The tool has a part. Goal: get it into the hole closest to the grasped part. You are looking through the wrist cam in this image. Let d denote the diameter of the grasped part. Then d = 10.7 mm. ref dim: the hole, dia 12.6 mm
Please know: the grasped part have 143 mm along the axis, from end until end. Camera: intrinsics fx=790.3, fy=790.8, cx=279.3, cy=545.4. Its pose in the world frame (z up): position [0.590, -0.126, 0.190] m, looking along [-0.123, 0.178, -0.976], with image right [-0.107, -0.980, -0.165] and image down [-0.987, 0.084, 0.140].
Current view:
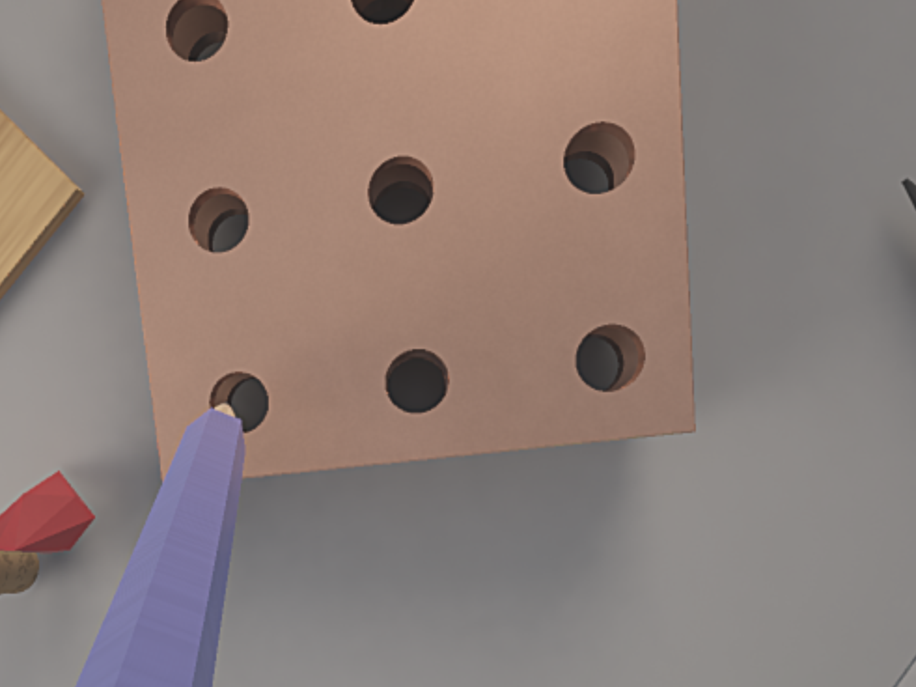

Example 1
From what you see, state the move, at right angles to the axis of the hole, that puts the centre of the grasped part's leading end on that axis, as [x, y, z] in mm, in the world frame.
[0.4, -1.6, 0.0]

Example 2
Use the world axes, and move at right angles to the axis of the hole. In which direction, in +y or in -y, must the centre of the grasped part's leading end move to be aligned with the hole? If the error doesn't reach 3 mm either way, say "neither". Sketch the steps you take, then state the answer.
Move right ≈ 1.6 mm, along [-0.11, -0.99, 0.00]
Move down in the image ≈ -0.6 mm, along [-0.99, 0.11, 0.00]
y: 1.6 × -0.99 + -0.6 × 0.11 = -1.6 mm
=> neither

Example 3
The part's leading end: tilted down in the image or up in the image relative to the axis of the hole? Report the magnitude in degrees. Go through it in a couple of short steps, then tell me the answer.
Leading end at [225, 404]
50 mm back along its center line: [203, 484]
If it were straight, that would be at [142, 392]
The difference has a component of 91.8 px down in the image
At about 7.19 px/mm, that's 91.8 / 7.19 = 12.8 mm
Its back end leans asin(12.8 / 50) = 15° that way, so its leading end points up in the image
=> Up, 15 deg

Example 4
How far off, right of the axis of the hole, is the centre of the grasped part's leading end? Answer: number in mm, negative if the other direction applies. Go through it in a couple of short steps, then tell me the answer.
Leading end at [225, 404], hole at [239, 402]
Gap along the axis ≈ 5.0 mm
Pushed straight in, it lands at [231, 405]
Its miss has a component of 7.5 px left
Scale that way ≈ 4.73 px/mm
Offset = 7.5 / 4.73 = 1.6 mm
=> -1.6

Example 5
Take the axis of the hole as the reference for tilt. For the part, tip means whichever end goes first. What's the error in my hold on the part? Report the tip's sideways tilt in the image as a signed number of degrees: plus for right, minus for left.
-9°

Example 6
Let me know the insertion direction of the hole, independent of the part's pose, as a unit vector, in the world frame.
[0.00, 0.00, -1.00]

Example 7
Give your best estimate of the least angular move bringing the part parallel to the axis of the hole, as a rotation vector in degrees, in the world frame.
[-8, 16, 0]
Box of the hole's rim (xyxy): [209, 371, 269, 433]
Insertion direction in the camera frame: [0.16, -0.14, 0.98]
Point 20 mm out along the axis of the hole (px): [215, 398]
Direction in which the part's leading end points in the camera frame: [0.00, -0.39, 0.92]
